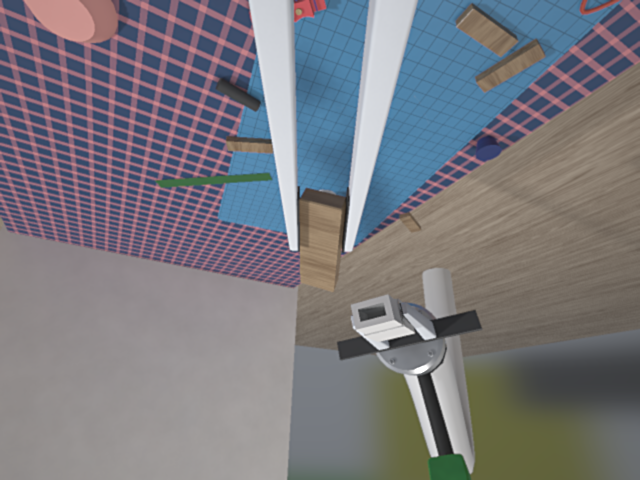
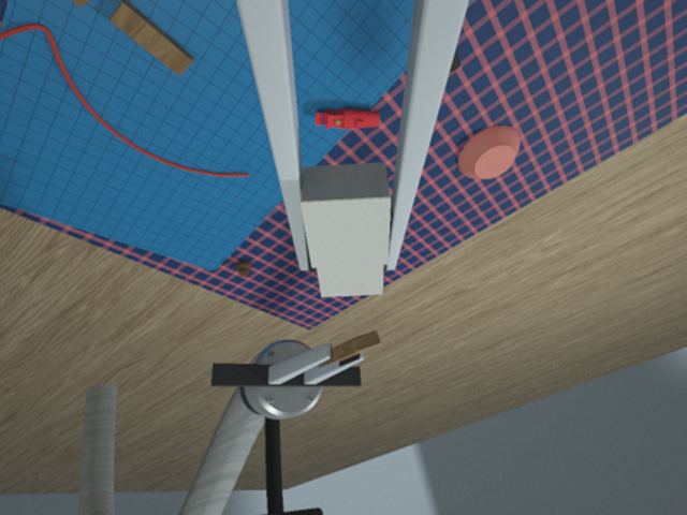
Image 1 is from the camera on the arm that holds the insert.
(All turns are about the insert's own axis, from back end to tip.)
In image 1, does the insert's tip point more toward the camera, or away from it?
away
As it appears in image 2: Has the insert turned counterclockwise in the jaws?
yes
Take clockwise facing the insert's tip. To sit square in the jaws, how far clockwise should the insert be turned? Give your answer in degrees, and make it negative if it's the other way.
+18
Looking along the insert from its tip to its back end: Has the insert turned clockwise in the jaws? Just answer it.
no
